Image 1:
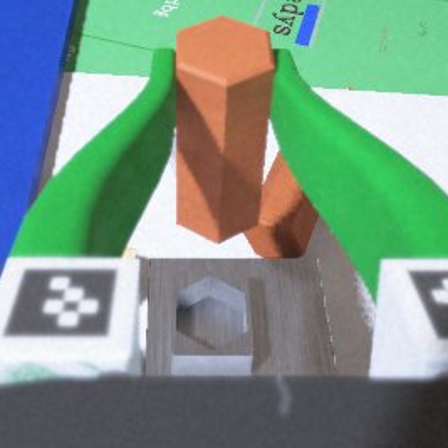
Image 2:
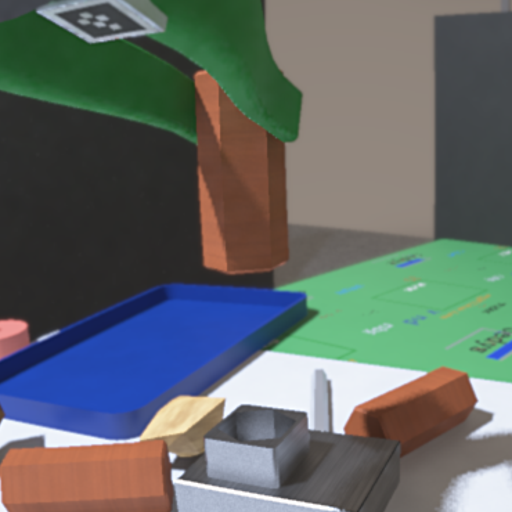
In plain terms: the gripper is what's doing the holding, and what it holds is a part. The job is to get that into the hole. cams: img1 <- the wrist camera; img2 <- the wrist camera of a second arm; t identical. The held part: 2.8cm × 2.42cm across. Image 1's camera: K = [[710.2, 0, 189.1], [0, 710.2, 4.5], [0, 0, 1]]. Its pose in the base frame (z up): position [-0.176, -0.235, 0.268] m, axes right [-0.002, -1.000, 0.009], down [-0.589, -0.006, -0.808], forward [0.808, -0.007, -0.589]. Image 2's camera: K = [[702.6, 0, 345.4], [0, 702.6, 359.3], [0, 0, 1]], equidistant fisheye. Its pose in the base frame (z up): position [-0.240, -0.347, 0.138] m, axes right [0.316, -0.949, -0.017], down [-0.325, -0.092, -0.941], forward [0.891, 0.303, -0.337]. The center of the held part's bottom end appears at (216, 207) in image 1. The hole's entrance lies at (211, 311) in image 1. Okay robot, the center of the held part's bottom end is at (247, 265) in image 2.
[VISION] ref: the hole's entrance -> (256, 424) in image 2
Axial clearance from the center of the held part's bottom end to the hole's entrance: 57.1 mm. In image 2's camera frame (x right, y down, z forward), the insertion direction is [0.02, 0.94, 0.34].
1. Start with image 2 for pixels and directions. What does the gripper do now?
It's lined up and straight, so push it straight in.
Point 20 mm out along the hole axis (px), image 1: (212, 278)
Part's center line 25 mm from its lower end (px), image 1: (219, 151)
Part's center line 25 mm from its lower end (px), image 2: (243, 189)
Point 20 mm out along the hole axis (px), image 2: (253, 371)
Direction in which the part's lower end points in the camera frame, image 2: [0.02, 0.94, 0.34]
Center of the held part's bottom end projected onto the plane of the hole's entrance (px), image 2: (257, 424)
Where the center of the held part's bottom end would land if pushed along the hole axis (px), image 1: (211, 311)
